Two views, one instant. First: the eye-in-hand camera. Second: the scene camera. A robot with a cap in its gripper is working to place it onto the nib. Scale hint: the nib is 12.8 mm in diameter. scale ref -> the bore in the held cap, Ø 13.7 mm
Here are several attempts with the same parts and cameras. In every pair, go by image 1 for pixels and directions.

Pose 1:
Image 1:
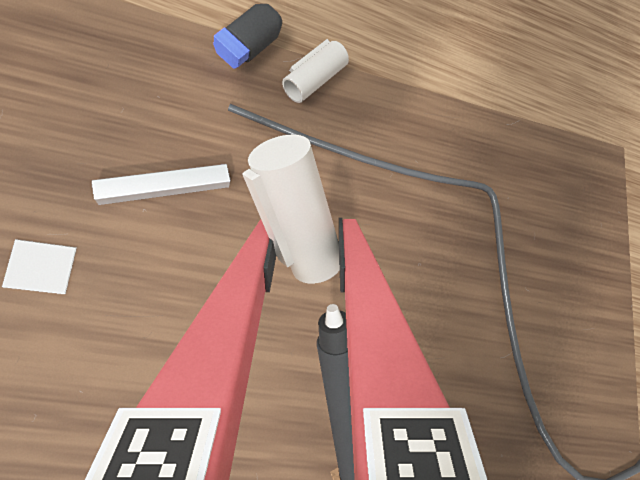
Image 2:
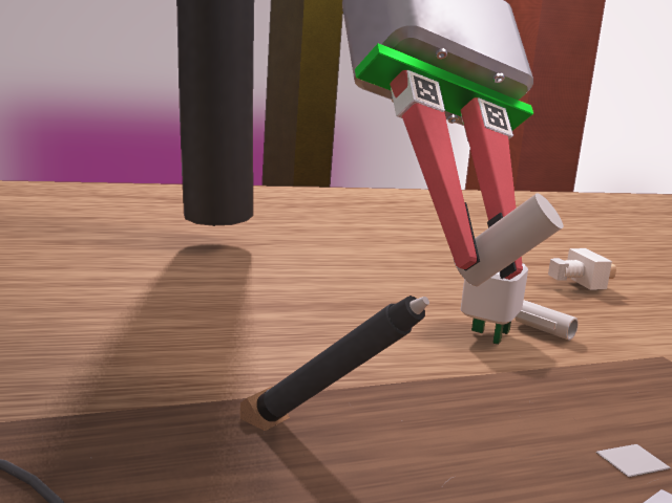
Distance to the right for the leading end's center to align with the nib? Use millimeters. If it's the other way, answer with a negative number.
+2.7
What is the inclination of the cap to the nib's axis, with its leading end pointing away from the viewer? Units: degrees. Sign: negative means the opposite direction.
+5
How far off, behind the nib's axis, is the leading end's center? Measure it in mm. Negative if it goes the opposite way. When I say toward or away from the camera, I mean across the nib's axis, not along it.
-2.7

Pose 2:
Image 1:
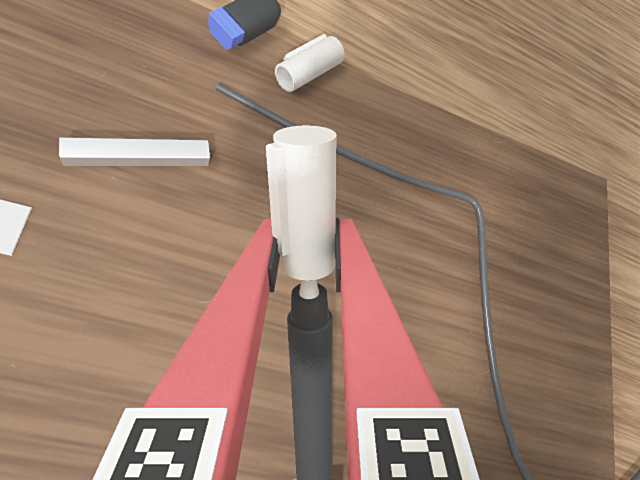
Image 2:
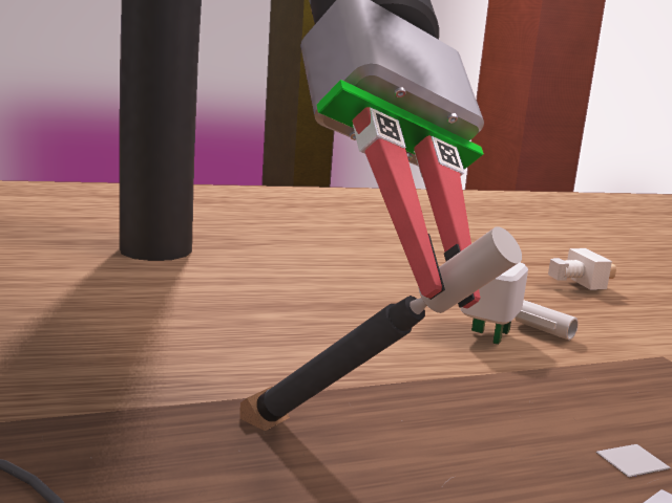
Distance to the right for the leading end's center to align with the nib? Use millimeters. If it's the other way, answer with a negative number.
0.0
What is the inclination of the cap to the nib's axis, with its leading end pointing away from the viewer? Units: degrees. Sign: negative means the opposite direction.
0
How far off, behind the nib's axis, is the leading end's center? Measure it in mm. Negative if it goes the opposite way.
0.0

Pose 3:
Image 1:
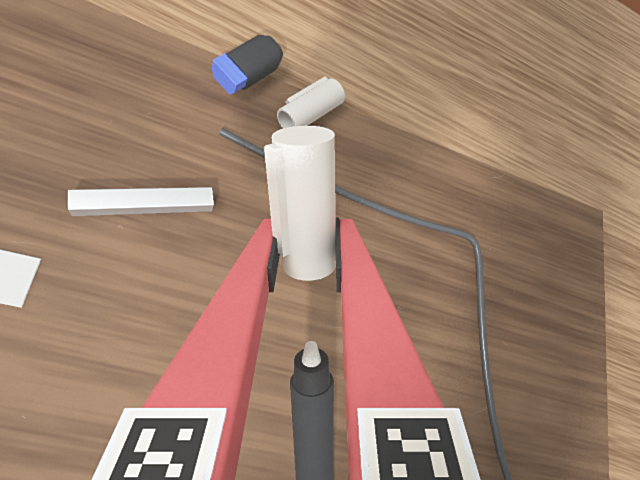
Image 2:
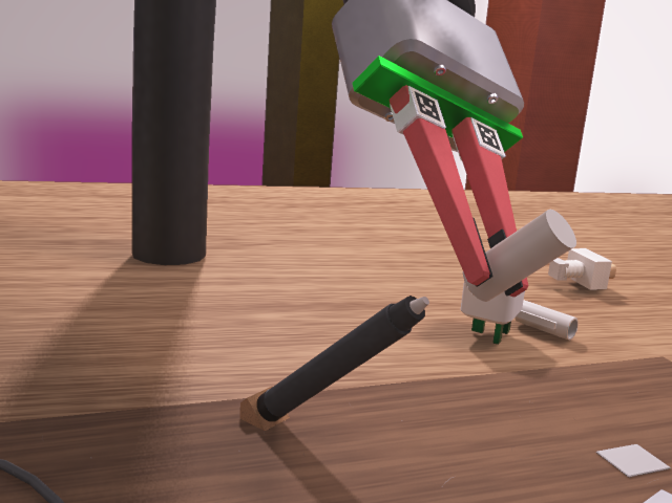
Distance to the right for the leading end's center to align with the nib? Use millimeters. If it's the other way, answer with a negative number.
-0.2
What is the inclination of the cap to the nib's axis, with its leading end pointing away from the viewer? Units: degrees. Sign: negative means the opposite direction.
0
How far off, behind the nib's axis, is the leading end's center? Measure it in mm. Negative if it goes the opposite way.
+6.8

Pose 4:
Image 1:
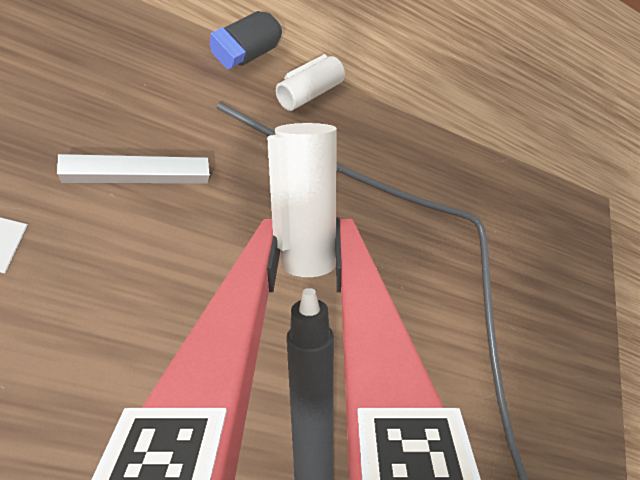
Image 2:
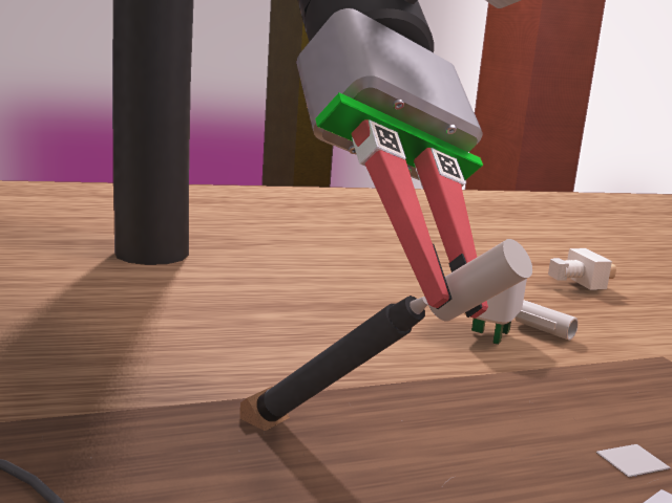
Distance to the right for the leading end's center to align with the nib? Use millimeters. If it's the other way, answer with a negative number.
-0.1
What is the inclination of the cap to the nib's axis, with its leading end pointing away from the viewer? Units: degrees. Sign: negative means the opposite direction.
-4
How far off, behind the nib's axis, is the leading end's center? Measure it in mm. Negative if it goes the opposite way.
+4.8

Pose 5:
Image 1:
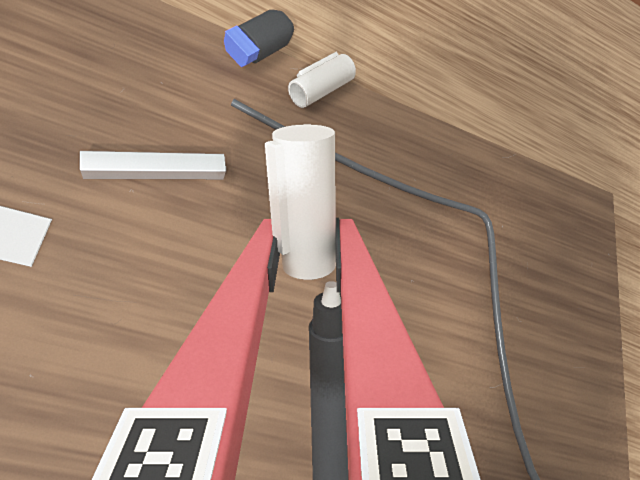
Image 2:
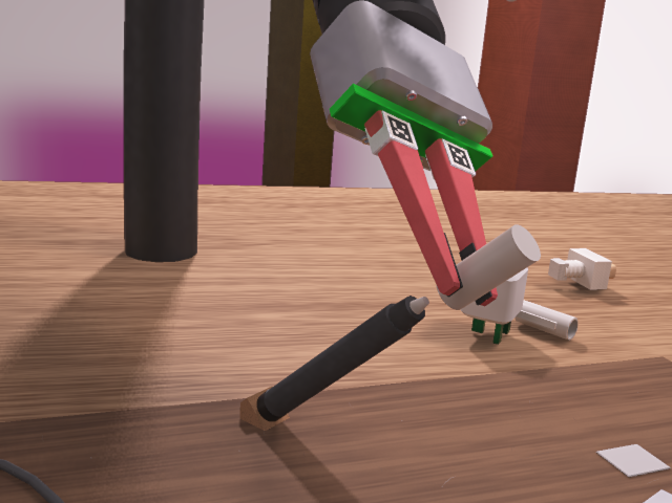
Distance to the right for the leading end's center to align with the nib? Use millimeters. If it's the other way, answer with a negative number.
+6.9
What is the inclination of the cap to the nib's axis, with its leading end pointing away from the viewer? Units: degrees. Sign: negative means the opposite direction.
0
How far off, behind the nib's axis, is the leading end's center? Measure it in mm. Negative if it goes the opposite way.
-0.7
